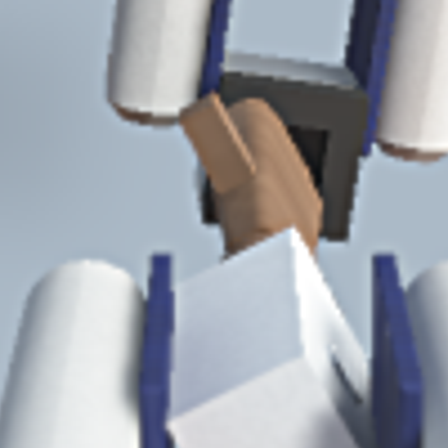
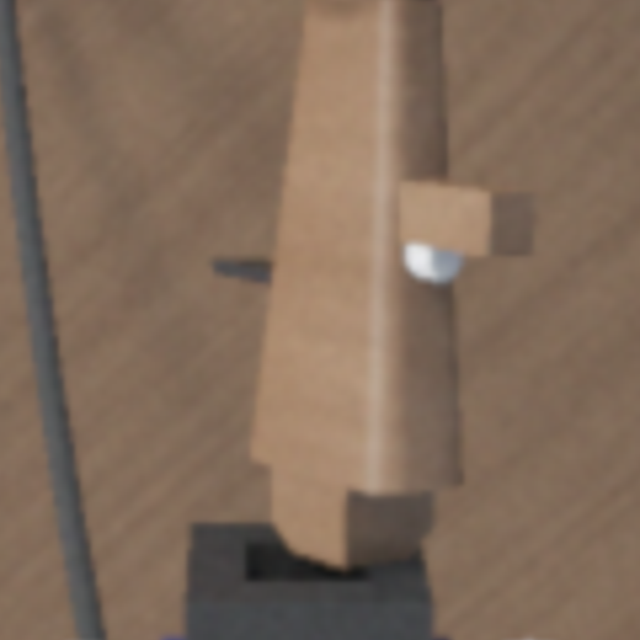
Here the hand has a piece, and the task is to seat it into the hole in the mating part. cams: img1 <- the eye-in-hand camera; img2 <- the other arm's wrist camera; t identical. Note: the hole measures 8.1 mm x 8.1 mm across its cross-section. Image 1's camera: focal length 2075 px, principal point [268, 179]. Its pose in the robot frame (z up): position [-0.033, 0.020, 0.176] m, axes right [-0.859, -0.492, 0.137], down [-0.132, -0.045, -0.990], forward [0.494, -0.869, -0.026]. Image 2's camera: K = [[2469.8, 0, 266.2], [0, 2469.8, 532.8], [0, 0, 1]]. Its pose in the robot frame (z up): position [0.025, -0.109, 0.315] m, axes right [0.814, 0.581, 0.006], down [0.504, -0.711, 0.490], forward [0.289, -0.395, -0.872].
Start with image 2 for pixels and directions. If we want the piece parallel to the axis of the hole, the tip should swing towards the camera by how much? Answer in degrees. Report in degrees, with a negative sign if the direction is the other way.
-7

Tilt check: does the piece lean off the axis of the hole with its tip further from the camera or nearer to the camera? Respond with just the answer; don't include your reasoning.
Nearer

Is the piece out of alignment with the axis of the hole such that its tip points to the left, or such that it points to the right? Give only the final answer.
Left

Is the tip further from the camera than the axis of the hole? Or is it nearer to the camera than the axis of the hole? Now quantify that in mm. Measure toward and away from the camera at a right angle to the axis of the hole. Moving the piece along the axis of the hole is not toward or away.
0.6 mm nearer

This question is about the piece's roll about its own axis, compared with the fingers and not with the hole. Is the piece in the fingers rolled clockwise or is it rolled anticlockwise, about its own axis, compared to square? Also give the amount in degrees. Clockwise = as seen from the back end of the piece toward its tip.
28° anticlockwise
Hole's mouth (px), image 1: [286, 162]
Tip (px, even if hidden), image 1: [260, 154]
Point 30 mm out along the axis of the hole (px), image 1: [313, 228]
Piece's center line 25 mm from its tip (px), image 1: [265, 234]
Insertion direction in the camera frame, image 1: [-0.08, -0.21, 0.97]
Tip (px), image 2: [350, 554]
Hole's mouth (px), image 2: [306, 560]
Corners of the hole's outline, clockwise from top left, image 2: [245, 540], [364, 539], [370, 581], [245, 582]
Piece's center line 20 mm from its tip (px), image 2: [363, 253]
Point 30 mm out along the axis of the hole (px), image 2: [307, 110]
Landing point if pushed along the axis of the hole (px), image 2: [350, 563]
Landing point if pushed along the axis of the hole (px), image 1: [260, 153]
